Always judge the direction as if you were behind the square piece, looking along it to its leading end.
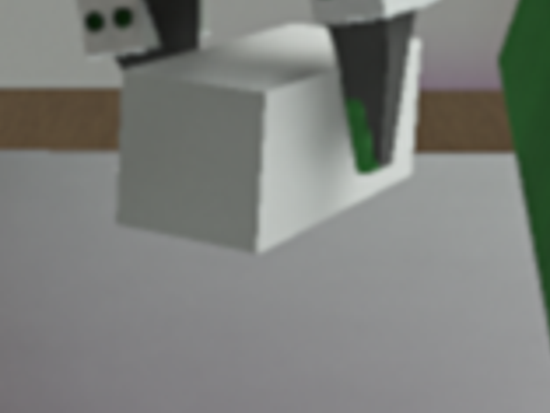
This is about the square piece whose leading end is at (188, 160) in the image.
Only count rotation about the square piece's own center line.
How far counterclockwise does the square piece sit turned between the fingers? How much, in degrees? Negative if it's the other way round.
14
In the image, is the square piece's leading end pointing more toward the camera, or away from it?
Toward
